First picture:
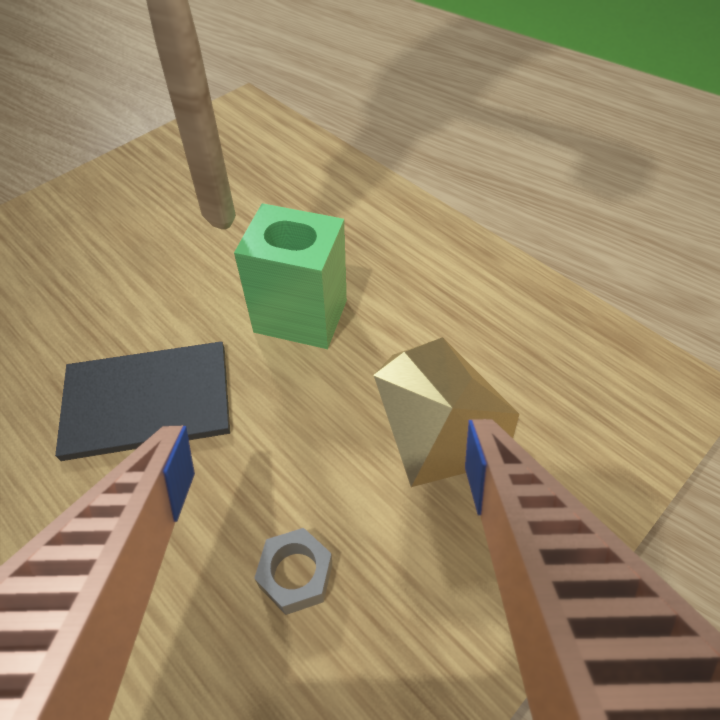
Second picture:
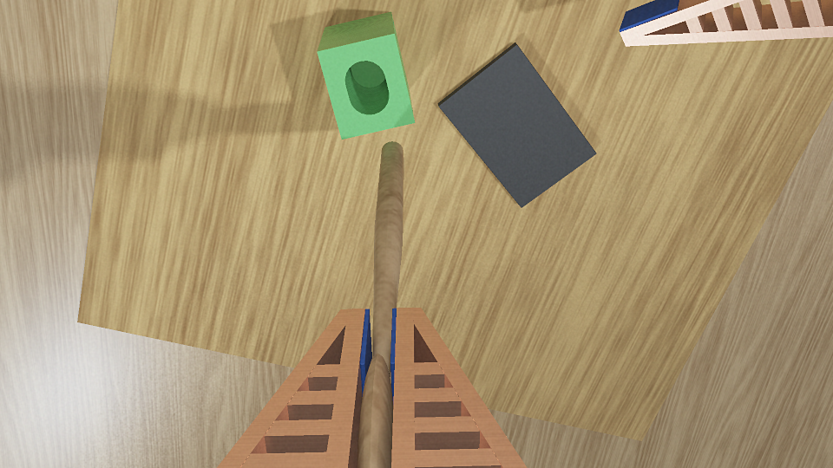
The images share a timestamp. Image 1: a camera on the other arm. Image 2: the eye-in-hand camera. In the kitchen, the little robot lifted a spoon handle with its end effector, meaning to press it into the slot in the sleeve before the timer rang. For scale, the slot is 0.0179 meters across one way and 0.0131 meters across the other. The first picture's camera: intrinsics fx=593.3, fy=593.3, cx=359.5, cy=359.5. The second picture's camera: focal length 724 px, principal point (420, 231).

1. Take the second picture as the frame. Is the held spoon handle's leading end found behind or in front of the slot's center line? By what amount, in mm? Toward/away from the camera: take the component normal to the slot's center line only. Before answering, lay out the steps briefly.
The second picture: leading end at (392, 154), slot at (367, 88)
The first picture: leading end at (220, 224), slot at (290, 235)
Let g be the gap along the axis, d the offset away from the second picture's camera, and s the offset to the right in the second picture
s ≈ 7.7 mm
In the second picture it looks 21.3 mm out along the axis: 0.25 g + 0.97 d - 0.06 s = 21.3
In the first picture it looks 6.1 mm out along the axis: 0.74 g + 0.4 d - 0.54 s = 6.1
Solving: g = 2.0 mm, d = 21.9 mm
=> 21.9 mm behind

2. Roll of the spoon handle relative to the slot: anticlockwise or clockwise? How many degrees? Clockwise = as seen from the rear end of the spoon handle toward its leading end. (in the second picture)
11 degrees clockwise

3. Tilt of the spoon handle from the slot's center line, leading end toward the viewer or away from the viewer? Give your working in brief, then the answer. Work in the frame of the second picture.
If it were straight, the spoon handle would be seen about 20° from end-on
It's seen about 22° from end-on
Its rear end leans 22 - 20 = 2° away from the viewer, so its leading end points toward the viewer
=> Toward

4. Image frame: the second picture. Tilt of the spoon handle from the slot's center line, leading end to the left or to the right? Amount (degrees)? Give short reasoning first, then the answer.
Leading end at (392, 154)
50 mm back along its center line: (389, 221)
If it were straight, that would be at (397, 216)
The difference has a component of 8.3 px to the left
At about 3.67 px/mm, that's 8.3 / 3.67 = 2.3 mm
Its rear end leans asin(2.3 / 50) = 3° that way, so its leading end points to the right
=> 3 degrees right

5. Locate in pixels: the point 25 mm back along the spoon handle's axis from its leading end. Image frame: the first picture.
(204, 157)

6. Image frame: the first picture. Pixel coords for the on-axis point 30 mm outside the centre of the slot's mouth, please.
(280, 157)

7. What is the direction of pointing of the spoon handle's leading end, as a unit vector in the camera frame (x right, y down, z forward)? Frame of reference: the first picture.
[0.01, 0.62, 0.78]

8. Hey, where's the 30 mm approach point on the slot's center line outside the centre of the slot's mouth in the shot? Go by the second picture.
(366, 115)

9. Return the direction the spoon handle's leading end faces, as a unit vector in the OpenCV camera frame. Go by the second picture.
[-0.01, -0.47, 0.89]

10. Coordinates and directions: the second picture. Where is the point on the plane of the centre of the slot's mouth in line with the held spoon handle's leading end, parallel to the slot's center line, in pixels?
(392, 152)

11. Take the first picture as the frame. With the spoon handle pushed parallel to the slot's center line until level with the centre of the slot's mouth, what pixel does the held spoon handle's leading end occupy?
(221, 228)

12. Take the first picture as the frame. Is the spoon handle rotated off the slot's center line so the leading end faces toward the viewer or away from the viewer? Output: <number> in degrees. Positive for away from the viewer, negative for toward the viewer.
-3

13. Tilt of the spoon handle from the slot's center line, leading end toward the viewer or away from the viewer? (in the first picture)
Toward
